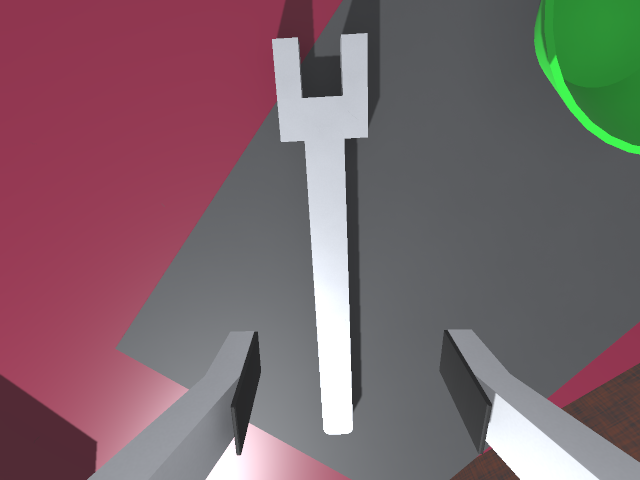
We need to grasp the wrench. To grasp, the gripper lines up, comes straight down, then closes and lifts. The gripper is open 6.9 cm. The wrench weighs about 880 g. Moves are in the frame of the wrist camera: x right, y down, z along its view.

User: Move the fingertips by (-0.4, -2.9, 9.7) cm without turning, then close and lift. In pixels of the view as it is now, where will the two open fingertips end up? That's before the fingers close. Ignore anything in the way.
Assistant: (279, 261) and (384, 260)

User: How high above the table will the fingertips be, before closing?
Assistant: 2.0 cm

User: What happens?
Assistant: The fingers miss it, and close on air.
